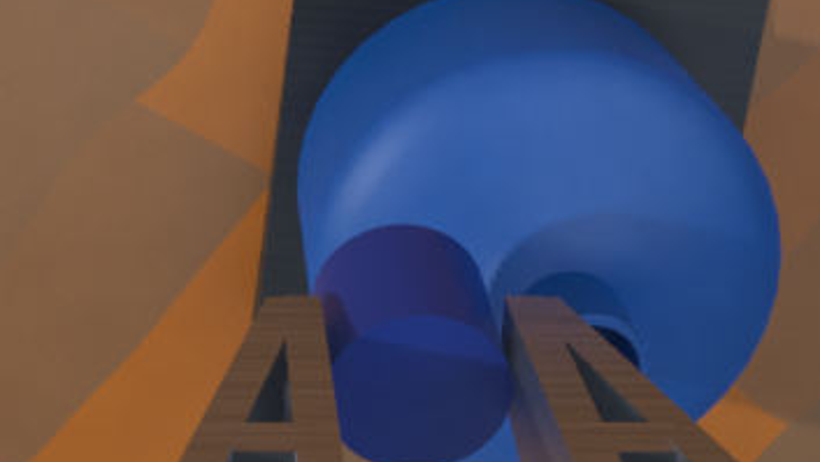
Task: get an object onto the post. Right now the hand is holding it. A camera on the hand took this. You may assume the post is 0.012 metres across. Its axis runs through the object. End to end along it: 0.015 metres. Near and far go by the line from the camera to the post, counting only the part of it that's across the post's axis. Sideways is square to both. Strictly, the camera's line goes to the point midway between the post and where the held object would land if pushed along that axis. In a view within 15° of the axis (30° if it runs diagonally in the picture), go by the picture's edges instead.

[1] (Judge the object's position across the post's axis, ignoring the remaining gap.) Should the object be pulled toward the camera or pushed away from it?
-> pushed

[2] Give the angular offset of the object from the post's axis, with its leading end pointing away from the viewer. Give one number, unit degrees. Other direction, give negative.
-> -6.7

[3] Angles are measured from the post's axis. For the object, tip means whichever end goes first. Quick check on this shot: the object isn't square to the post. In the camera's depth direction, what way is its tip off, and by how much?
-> Toward the camera, 6.7°

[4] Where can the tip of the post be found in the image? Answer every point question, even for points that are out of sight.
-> [589, 370]

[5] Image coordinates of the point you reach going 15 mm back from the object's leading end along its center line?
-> [418, 394]

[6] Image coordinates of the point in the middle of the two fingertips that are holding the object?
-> [410, 336]

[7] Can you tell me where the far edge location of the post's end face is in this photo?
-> [607, 420]

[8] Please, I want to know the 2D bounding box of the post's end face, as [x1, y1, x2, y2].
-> [529, 315, 650, 423]

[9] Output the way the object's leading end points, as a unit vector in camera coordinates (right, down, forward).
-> [-0.01, -0.39, 0.92]

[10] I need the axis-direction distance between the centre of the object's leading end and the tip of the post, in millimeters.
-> 1 mm

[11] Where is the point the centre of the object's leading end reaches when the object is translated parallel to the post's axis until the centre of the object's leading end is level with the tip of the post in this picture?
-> [396, 291]
